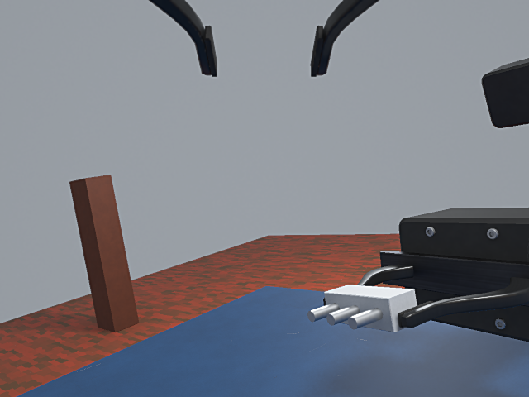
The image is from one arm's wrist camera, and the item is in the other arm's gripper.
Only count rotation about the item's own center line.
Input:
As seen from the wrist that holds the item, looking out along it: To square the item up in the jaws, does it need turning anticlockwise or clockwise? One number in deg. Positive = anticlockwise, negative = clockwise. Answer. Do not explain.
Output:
5
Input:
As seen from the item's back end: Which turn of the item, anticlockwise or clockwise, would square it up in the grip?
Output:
Anticlockwise
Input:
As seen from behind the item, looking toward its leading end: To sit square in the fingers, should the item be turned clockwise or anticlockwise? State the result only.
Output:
Anticlockwise
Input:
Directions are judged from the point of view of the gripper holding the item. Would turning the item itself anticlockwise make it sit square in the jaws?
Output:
Yes
